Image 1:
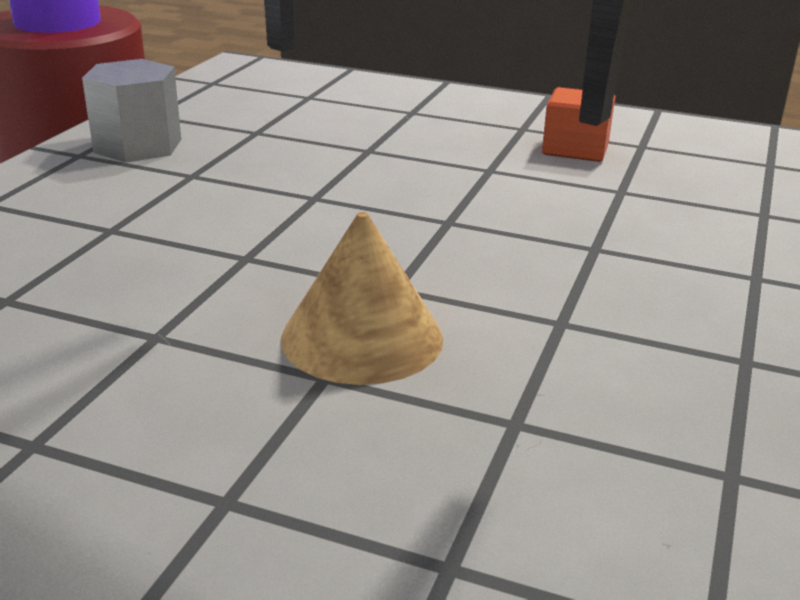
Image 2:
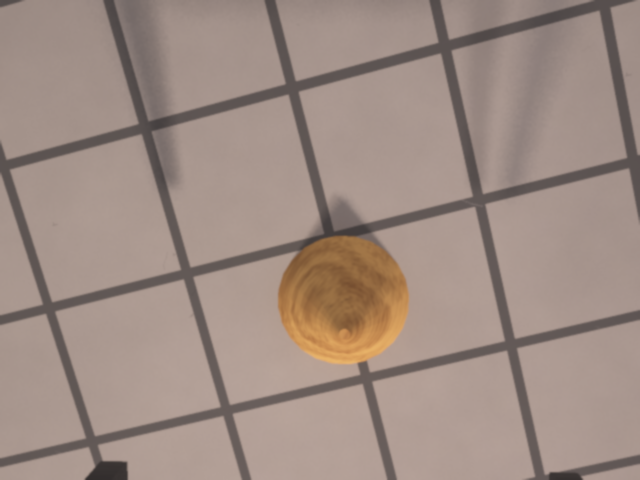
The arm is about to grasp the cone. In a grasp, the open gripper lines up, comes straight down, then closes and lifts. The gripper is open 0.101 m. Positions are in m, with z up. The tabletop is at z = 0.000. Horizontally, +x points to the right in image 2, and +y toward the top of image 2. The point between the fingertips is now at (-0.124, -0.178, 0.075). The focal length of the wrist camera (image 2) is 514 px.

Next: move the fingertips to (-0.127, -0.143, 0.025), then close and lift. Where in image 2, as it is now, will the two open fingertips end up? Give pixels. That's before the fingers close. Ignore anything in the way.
(175, 288) and (482, 292)

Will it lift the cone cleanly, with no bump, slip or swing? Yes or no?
No

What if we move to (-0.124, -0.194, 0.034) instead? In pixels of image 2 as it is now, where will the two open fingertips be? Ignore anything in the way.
(180, 446) and (494, 453)

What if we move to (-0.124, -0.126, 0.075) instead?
(117, 260) and (560, 265)

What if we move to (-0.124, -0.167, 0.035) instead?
(176, 366) and (498, 372)

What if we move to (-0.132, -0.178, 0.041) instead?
(148, 407) and (477, 414)
